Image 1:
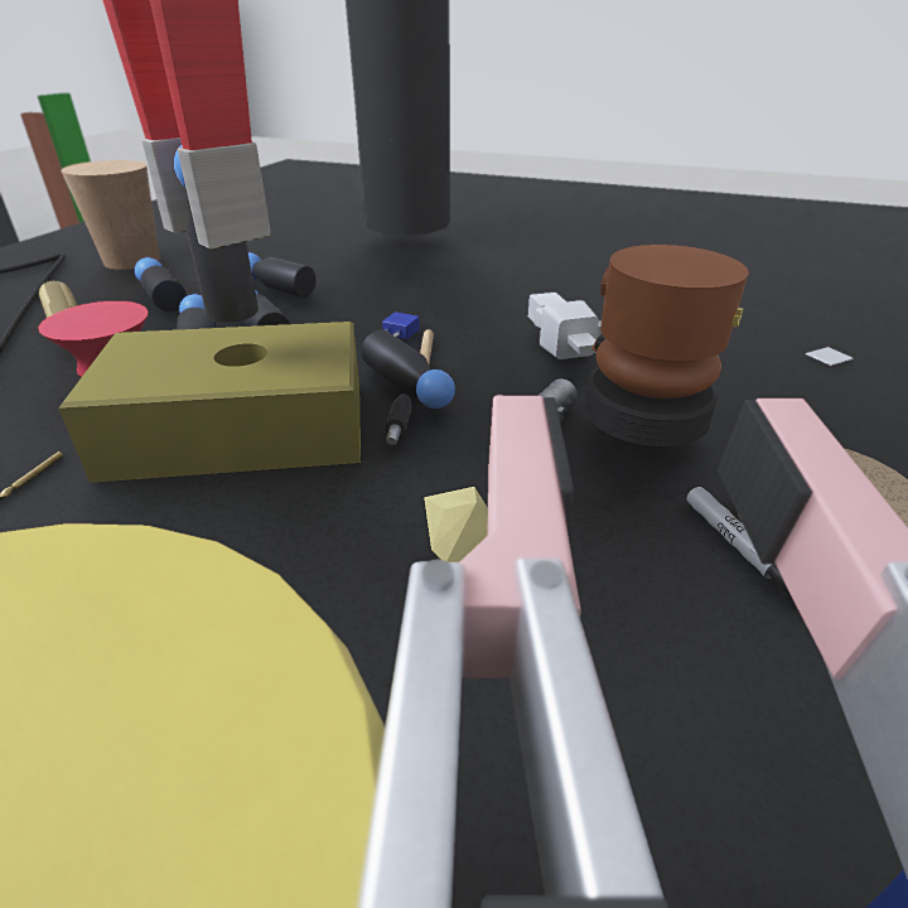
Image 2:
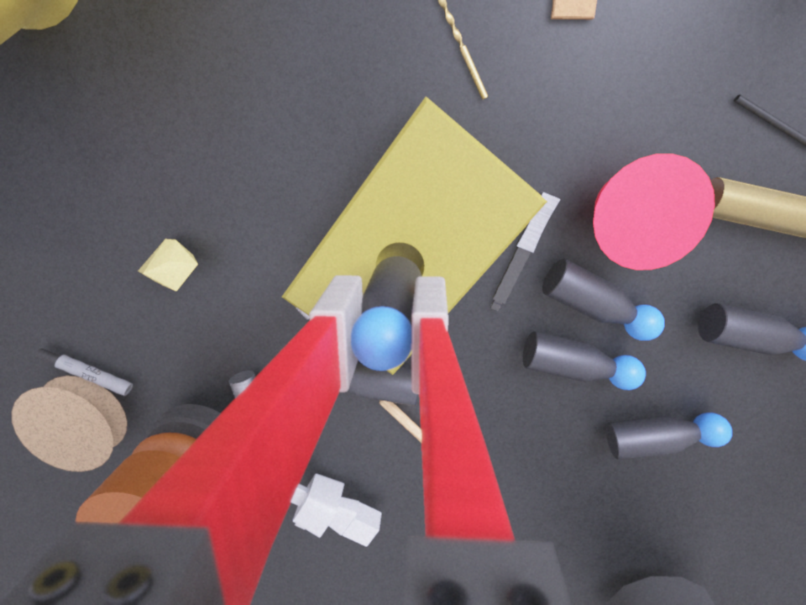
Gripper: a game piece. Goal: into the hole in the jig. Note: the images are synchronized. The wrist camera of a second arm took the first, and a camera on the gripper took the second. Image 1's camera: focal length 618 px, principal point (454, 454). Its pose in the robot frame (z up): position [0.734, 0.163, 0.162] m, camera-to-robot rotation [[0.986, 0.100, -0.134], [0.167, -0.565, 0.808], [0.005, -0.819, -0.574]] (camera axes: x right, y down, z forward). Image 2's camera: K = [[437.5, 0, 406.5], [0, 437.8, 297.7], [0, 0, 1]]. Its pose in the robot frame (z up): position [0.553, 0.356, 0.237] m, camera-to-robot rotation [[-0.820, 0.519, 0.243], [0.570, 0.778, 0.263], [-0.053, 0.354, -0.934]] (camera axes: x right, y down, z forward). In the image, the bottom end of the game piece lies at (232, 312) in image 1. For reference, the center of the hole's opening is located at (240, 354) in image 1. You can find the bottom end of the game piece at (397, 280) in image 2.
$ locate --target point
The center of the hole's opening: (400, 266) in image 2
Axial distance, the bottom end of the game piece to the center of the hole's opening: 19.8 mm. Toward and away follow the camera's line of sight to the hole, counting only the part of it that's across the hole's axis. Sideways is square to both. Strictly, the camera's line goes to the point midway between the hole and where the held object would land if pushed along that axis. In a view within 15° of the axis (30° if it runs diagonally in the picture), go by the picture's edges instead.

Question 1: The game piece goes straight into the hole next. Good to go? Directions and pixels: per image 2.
Yes. It's lined up and straight, so guide it straight in.
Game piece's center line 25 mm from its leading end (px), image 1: (220, 254)
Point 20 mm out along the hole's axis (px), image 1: (231, 312)
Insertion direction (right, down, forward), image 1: [-0.01, 0.82, 0.57]
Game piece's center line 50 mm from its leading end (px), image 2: (384, 328)
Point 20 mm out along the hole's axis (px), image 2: (396, 279)
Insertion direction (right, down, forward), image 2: [0.05, -0.35, 0.93]
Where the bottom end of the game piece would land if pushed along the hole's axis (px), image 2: (400, 267)
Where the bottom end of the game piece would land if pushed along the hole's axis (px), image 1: (241, 354)
